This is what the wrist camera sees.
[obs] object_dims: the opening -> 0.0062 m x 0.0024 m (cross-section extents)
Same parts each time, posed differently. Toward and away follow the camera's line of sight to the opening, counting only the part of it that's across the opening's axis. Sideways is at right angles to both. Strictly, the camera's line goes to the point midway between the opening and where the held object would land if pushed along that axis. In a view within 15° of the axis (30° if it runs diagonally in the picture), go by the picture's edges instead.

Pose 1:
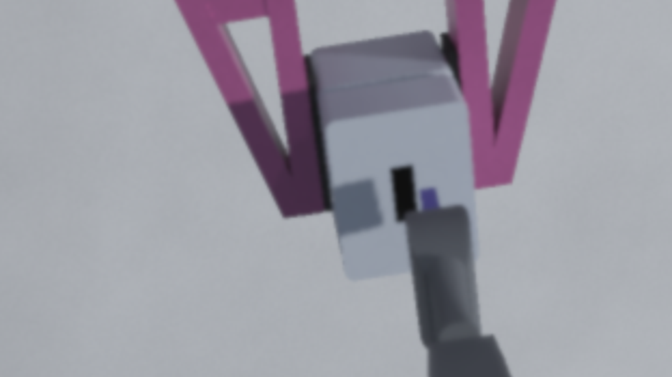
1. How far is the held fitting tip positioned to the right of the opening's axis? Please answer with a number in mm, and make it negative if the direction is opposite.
1.9
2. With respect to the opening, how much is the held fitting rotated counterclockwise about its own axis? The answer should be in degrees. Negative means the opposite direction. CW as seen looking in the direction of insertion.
1
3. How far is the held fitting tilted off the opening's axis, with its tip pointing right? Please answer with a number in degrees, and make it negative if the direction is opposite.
3
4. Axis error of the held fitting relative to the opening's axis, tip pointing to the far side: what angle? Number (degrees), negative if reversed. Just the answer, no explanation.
-4
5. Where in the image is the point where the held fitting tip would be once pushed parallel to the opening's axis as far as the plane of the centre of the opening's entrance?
x=423, y=192

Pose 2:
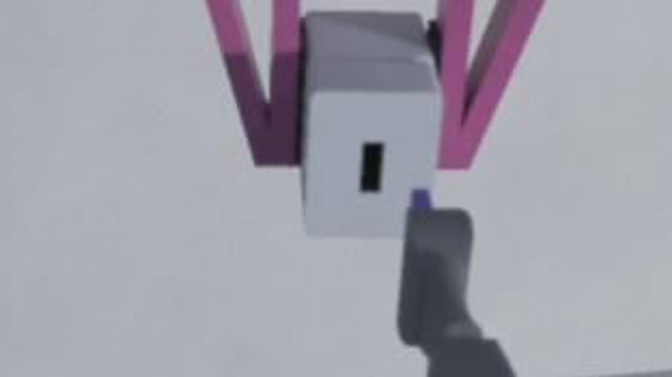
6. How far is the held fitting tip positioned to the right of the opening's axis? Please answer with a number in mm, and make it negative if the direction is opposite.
3.8
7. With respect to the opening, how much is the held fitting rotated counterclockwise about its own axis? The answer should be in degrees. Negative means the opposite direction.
0
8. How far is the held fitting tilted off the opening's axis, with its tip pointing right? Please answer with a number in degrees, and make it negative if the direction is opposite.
-2
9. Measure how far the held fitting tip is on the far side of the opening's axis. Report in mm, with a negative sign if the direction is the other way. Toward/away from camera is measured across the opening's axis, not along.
-3.1
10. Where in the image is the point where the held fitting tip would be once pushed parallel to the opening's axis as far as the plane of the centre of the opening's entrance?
x=402, y=135

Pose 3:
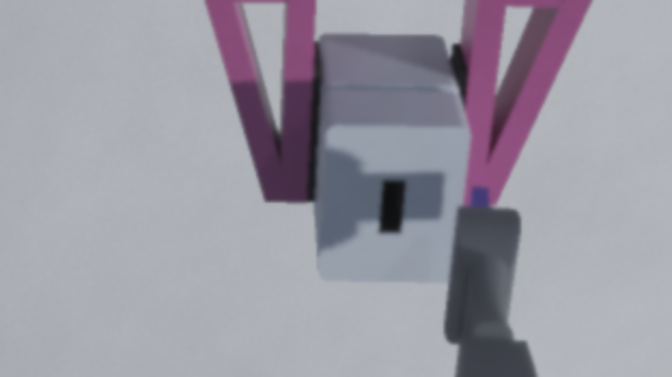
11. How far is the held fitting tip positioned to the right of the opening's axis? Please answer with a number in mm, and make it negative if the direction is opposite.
8.1
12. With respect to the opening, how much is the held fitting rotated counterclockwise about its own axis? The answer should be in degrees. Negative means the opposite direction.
0
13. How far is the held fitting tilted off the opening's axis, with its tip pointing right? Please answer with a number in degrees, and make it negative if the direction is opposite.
5
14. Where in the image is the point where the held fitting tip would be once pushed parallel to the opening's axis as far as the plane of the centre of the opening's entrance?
x=473, y=194

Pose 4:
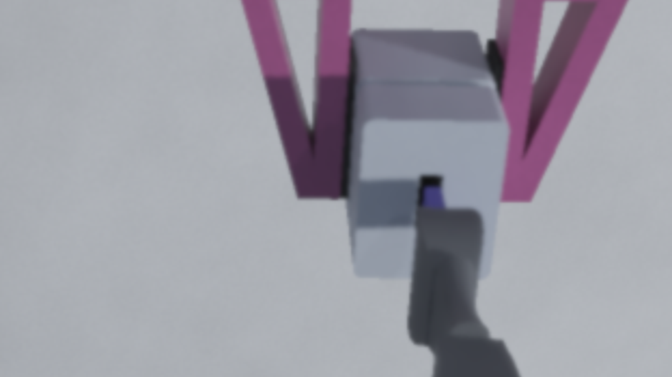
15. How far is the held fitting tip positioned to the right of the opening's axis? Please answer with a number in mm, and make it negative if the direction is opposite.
0.0
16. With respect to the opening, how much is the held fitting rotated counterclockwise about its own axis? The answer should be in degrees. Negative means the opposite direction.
0
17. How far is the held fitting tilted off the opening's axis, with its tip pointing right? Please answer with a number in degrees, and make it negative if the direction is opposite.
0
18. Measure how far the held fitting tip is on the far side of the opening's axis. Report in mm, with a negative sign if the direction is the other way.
0.0
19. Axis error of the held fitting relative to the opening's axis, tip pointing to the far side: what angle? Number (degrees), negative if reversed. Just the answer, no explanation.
0
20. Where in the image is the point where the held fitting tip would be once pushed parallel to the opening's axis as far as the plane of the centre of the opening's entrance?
x=428, y=202

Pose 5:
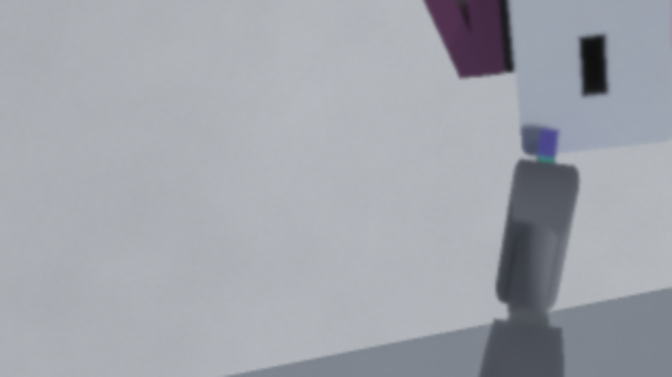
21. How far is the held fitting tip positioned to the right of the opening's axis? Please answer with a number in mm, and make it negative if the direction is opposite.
-5.3
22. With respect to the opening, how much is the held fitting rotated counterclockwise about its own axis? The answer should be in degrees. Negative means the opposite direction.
-12
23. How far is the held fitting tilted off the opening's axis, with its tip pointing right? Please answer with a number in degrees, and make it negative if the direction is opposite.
8
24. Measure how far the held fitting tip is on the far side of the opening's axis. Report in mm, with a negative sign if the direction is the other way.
7.9
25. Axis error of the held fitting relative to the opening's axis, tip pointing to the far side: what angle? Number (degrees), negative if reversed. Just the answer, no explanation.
-4
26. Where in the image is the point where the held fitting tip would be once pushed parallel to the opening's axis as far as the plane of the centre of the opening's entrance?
x=546, y=147

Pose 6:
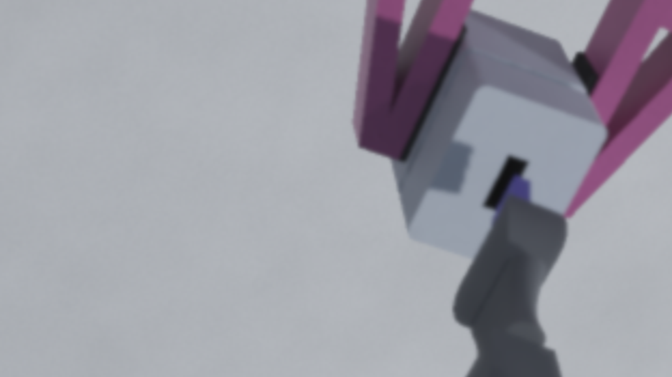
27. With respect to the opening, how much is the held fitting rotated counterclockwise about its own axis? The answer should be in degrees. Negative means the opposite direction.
1
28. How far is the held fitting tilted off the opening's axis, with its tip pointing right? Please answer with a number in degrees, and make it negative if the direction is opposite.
11
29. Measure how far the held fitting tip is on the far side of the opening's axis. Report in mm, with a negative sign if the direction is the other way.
-0.4
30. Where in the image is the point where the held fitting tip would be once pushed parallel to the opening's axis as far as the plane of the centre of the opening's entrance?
x=504, y=181
